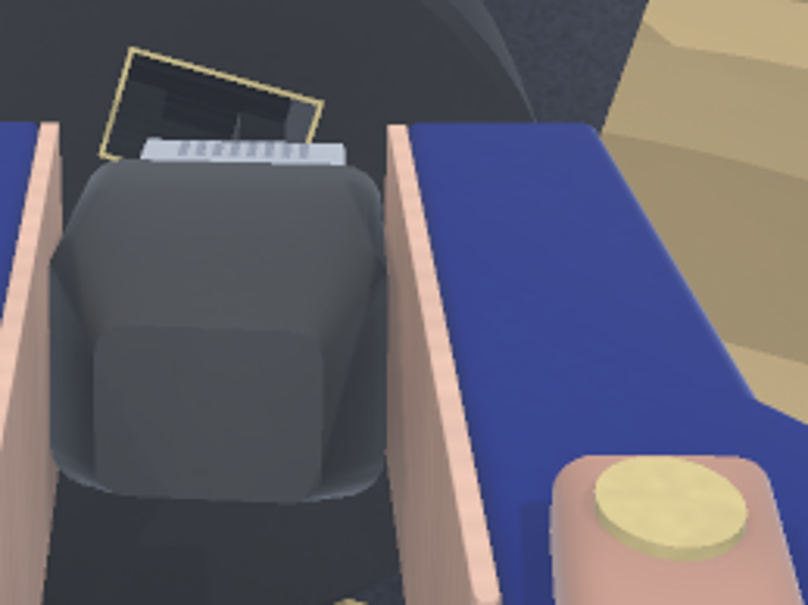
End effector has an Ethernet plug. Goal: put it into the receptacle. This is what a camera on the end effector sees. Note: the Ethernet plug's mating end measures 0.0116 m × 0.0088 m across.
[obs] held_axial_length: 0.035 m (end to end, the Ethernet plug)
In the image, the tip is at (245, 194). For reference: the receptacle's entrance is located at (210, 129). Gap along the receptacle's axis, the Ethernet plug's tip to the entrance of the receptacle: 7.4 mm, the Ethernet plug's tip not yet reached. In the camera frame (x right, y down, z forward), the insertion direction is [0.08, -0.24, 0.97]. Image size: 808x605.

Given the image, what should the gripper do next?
Swing the Ethernet plug's rear end 2.1° to the right and 6.7° further from the camera, pivoting on its tip. Roll it 16.0° clockwise, as seen from its rear end. Move the Ethernet plug 2 mm to the left and 1 mm nearer to the camera. Then guide it straight in.
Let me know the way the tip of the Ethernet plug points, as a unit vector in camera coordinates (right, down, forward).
[0.11, -0.12, 0.99]
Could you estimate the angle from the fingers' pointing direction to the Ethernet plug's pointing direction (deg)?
13.3
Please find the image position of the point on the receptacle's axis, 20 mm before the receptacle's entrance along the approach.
(198, 259)
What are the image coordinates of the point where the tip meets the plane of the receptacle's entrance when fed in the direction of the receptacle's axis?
(246, 150)
